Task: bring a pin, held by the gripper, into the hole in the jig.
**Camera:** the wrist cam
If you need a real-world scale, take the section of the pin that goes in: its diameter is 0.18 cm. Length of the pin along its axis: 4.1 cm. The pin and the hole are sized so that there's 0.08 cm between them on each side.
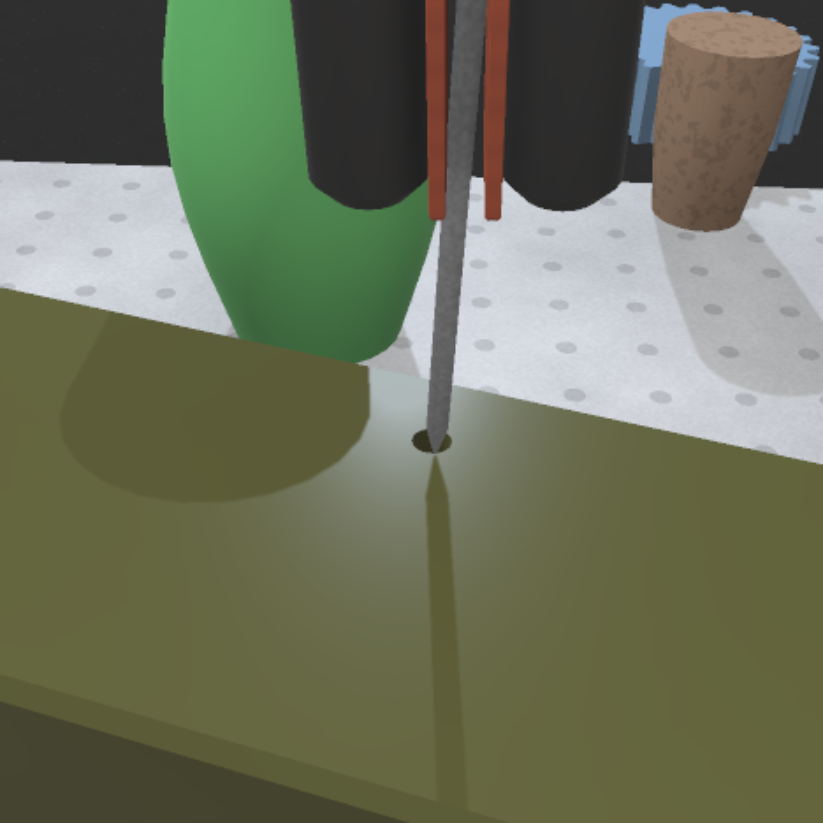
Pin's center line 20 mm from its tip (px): (452, 234)
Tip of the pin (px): (435, 453)
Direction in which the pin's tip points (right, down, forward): [-0.07, 0.67, 0.74]
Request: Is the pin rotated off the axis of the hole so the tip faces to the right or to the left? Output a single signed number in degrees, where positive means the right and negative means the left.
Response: -2
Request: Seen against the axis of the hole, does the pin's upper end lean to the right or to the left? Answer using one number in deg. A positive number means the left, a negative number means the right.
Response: -2
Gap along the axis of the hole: 0.2 mm
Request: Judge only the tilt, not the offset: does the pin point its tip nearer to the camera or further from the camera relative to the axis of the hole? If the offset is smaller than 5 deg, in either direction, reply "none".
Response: none
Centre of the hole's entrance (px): (431, 440)
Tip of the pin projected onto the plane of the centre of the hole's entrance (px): (435, 454)
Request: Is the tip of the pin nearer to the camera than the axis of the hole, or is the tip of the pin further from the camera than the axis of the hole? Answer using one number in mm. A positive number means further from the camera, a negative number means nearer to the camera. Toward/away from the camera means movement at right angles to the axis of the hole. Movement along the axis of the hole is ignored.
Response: -1.9
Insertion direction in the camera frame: [-0.04, 0.70, 0.71]
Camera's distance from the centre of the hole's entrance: 9.3 cm
